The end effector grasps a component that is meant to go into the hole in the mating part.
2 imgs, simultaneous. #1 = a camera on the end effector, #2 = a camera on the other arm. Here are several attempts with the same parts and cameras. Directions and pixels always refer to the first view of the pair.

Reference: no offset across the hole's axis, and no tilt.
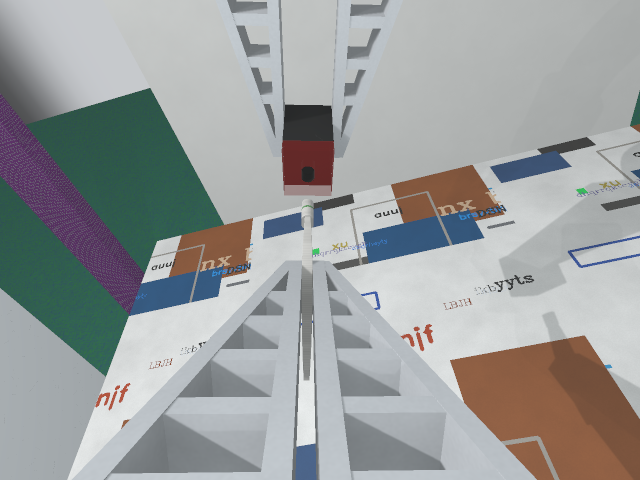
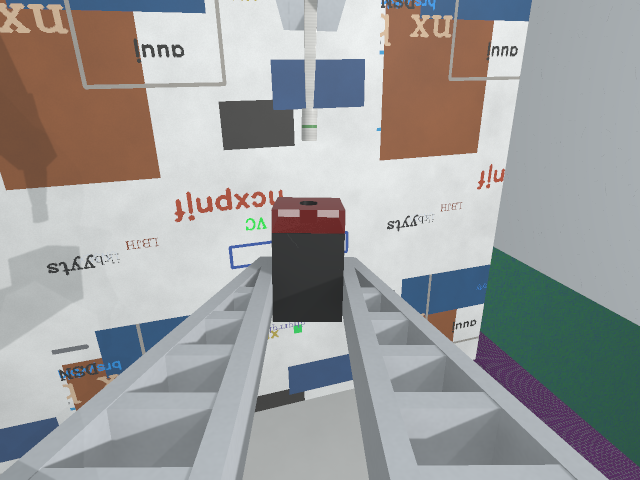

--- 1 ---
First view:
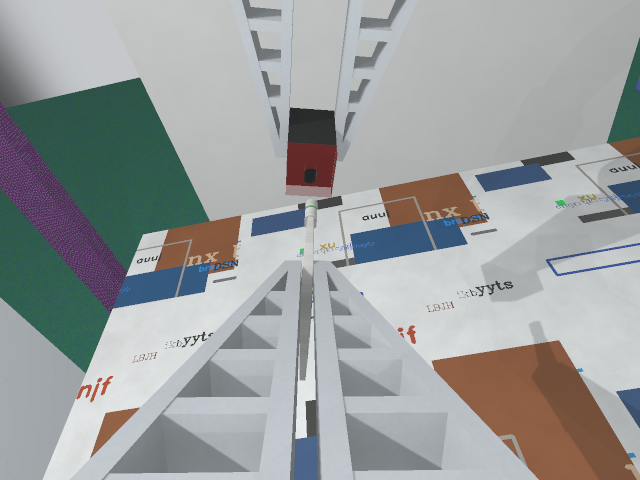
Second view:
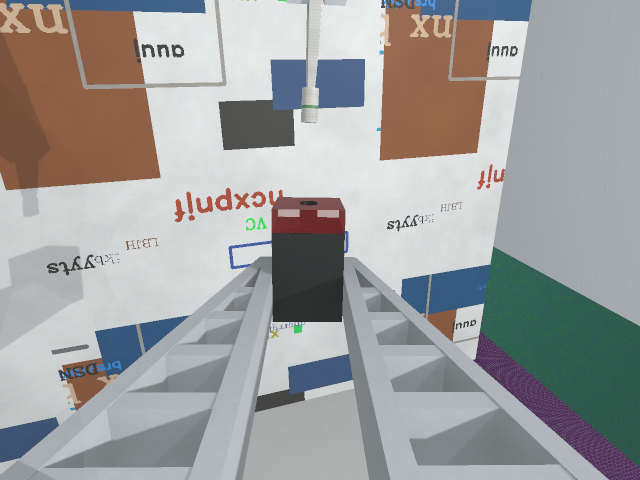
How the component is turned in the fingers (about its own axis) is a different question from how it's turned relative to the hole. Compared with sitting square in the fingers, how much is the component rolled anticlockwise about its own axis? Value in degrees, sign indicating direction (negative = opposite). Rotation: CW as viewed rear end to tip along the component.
0
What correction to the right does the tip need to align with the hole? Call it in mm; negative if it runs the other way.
0
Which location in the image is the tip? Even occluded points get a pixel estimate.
(311, 205)
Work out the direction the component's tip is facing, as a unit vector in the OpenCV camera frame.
[0.02, -0.75, 0.66]
